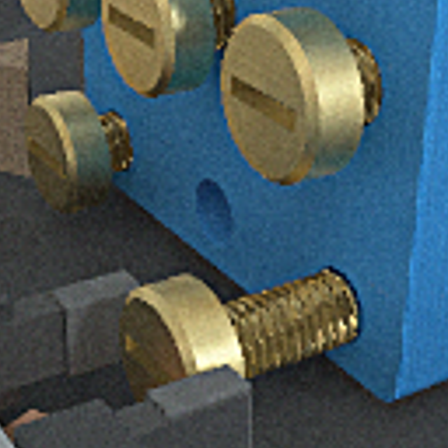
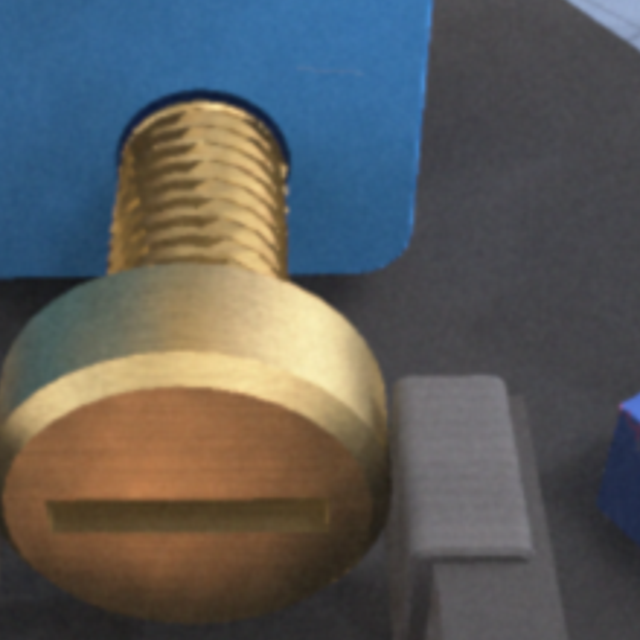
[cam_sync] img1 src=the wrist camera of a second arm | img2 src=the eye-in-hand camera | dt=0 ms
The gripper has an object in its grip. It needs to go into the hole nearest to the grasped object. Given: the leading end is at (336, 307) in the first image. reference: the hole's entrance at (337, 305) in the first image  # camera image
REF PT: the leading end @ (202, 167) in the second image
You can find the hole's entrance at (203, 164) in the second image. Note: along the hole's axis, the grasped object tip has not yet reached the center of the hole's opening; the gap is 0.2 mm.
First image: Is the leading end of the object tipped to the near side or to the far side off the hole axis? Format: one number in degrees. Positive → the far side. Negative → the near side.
0
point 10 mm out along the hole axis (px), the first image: (305, 316)
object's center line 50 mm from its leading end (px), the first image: (166, 363)
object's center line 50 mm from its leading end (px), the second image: (189, 487)
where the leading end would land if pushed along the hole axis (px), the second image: (202, 166)
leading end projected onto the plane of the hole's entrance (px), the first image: (337, 306)
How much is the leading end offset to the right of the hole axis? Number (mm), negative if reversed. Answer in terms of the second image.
0.0
